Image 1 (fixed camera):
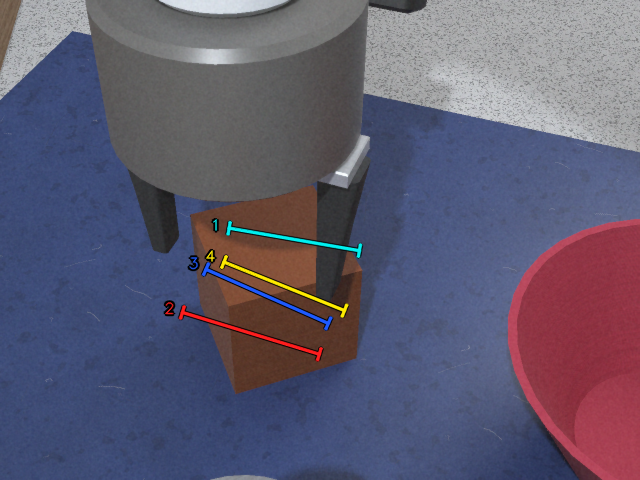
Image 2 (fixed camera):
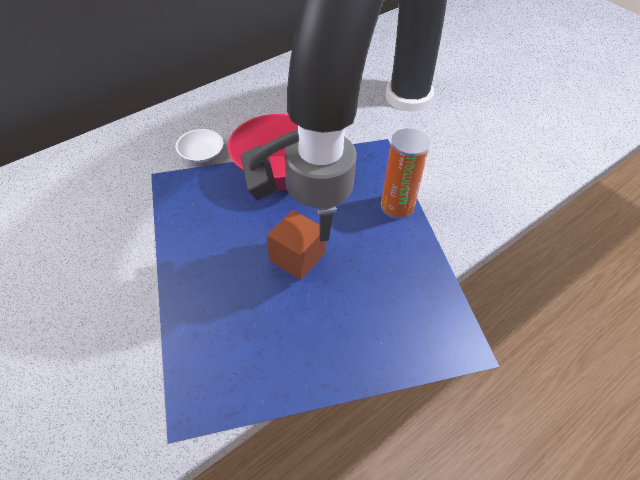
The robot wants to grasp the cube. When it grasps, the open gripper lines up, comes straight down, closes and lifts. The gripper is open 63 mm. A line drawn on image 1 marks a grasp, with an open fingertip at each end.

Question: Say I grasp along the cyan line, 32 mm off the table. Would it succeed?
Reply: No.
